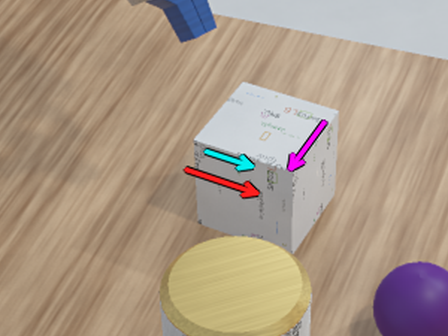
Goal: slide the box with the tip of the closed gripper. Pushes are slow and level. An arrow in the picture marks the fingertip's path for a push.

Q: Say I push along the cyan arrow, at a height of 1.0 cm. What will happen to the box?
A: It slides, and turns clockwise by about 15° (seen from above).
